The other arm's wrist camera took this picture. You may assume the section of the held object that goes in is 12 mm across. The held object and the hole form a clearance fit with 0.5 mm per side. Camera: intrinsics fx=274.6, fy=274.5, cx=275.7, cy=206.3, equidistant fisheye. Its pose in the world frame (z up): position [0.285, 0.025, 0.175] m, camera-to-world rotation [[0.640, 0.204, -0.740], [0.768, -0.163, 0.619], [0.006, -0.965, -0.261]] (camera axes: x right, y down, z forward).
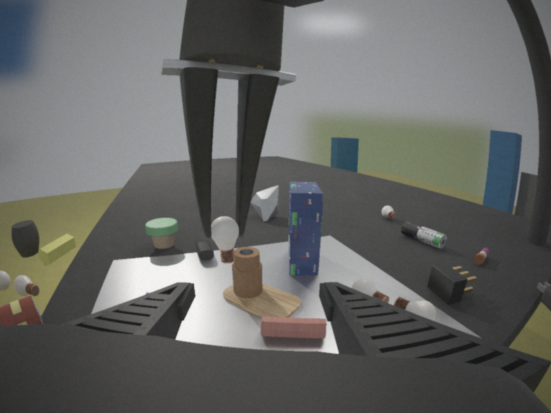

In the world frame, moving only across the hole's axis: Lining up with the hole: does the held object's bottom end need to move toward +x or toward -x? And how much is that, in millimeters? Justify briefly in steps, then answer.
Move to the right ≈ 15.7 mm, along [0.52, 0.86, 0.00]
Move further from the camera ≈ 18.7 mm, along [-0.86, 0.52, 0.00]
x: 15.7 × 0.52 + 18.7 × -0.86 = -7.9 mm
=> 7.9 mm -x
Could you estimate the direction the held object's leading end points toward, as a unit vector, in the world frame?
[0.01, 0.06, -1.00]
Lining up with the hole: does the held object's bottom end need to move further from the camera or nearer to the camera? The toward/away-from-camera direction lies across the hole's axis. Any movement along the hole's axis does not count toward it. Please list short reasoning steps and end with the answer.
Leading end at [228, 260], hole at [246, 252]
Gap along the axis ≈ 1.6 mm
Pushed straight in, it lands at [228, 262]
Its miss has a component of 9.5 px nearer to the camera
Scale that way ≈ 0.51 px/mm
Offset = 9.5 / 0.51 = 18.6 mm
=> further
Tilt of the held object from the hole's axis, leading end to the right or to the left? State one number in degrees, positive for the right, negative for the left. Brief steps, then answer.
Leading end at [228, 260]
30 mm back along its center line: [223, 225]
If it were straight, that would be at [226, 225]
The difference has a component of 2.1 px to the left
At about 1.3 px/mm, that's 2.1 / 1.3 = 1.6 mm
Its upper end leans asin(1.6 / 30) = 3° that way, so its leading end points to the right
=> 3
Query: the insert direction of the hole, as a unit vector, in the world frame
[0.00, 0.00, -1.00]
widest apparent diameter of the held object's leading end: 14 px
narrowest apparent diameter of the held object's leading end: 6 px
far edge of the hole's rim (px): [246, 249]
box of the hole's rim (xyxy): [239, 249, 253, 255]
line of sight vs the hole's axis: 66°
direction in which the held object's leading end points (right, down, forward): [0.05, 0.96, 0.28]
